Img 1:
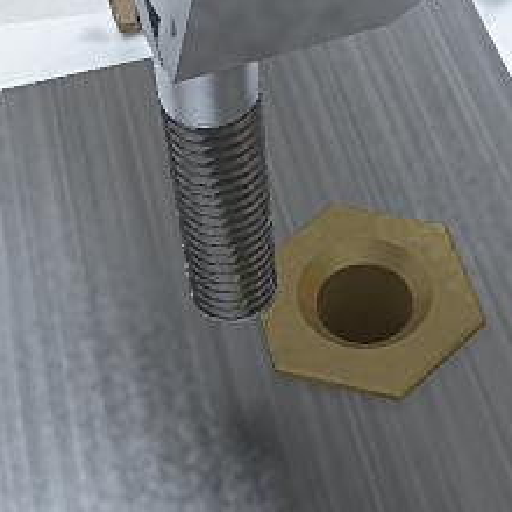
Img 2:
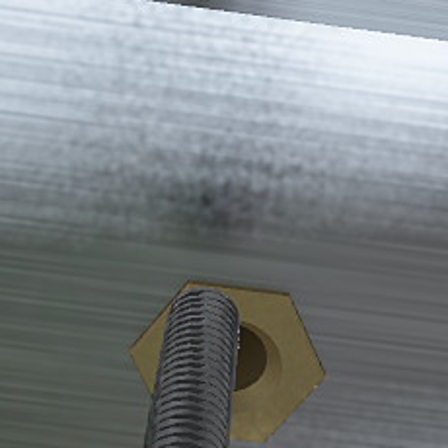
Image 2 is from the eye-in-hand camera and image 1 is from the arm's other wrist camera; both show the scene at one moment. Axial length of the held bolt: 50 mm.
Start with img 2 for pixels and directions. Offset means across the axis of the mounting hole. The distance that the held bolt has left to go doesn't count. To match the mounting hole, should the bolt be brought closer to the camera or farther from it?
Farther

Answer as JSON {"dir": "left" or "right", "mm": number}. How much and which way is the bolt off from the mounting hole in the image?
{"dir": "left", "mm": 3.1}
